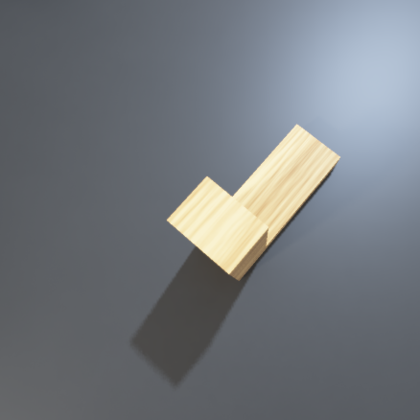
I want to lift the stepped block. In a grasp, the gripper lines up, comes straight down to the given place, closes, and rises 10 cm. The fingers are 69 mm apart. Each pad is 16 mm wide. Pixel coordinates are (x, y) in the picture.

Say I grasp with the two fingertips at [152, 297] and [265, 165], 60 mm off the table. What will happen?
It's held firmly, and lifts cleanly.
